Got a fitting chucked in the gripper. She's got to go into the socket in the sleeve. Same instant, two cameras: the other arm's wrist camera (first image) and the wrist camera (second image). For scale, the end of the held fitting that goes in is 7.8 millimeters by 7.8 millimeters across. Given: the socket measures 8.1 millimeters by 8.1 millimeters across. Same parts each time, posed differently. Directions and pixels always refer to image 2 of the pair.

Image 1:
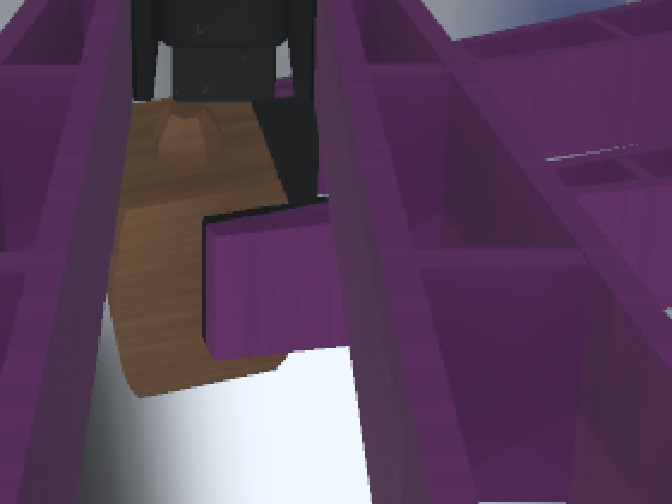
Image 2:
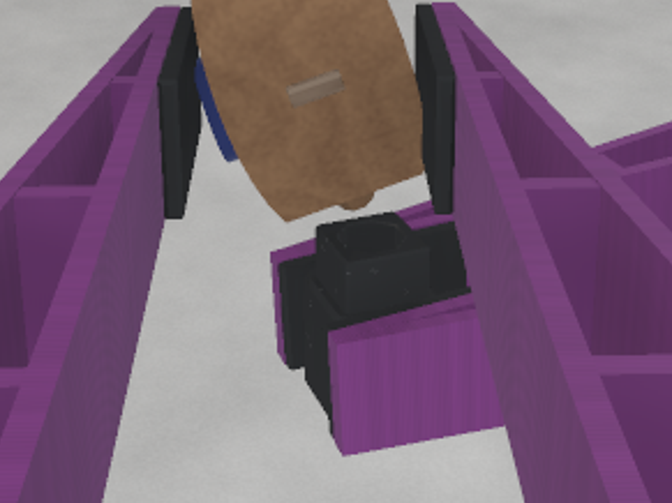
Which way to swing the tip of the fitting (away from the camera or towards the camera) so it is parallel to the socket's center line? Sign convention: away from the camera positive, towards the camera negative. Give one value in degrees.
-7.8
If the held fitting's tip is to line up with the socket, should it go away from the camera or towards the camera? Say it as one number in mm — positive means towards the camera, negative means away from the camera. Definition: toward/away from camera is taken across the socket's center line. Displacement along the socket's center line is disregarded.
4
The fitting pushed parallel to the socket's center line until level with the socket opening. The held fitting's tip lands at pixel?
(357, 221)
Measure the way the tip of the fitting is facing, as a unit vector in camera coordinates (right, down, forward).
[0.30, 0.86, 0.42]

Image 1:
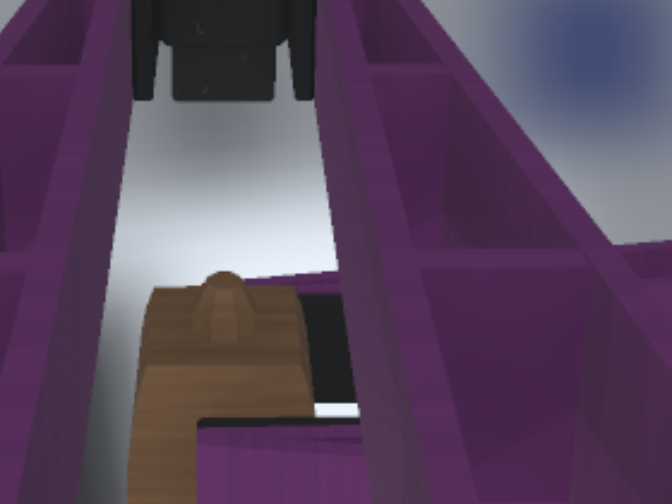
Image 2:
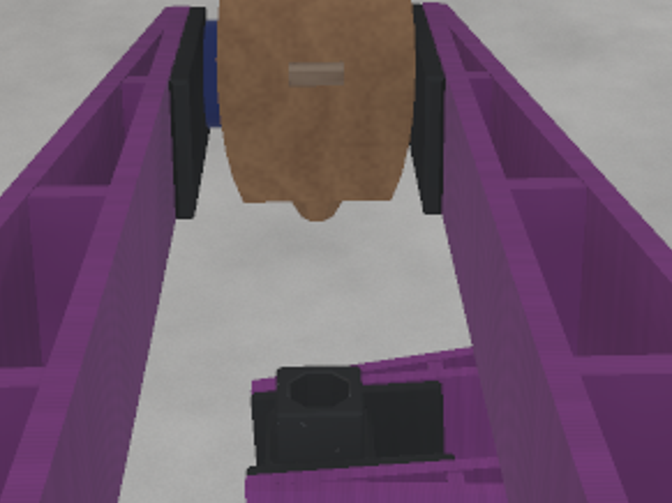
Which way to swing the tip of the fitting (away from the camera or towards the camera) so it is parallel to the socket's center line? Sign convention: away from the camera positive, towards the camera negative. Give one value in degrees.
0.0
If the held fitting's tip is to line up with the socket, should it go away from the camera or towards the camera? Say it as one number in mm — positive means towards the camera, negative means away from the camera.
0
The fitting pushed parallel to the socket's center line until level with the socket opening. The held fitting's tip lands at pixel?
(319, 388)
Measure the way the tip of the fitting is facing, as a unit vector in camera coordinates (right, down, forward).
[0.00, 0.95, 0.31]
